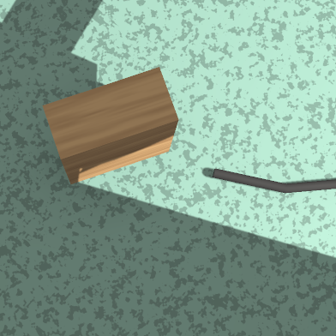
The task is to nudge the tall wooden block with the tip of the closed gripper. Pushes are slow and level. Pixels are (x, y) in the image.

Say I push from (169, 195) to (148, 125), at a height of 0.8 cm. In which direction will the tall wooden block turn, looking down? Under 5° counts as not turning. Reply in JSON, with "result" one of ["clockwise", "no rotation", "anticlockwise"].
{"result": "anticlockwise"}
